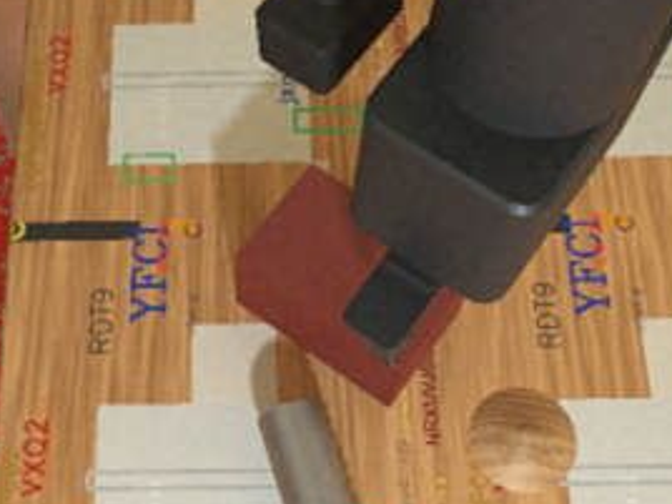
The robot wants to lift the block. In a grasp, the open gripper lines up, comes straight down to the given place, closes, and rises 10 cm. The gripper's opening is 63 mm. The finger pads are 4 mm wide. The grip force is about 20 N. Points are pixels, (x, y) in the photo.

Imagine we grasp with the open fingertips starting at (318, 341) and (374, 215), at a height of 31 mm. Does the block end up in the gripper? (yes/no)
yes
